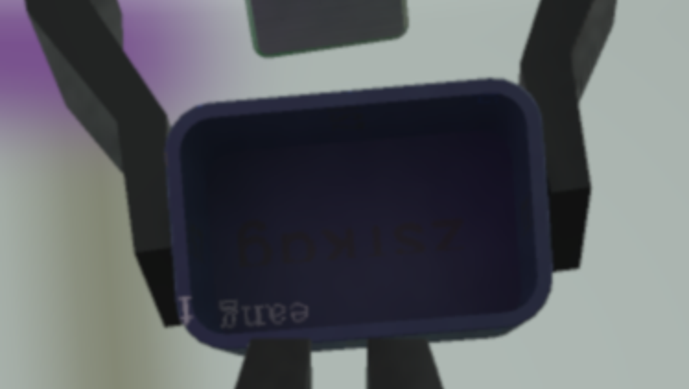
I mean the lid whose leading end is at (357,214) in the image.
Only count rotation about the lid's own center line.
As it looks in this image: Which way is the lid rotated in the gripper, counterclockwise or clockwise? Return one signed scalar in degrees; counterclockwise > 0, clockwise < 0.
-4
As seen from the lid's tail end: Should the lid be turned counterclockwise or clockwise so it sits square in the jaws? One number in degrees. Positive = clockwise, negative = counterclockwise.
4
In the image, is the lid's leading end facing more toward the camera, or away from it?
toward
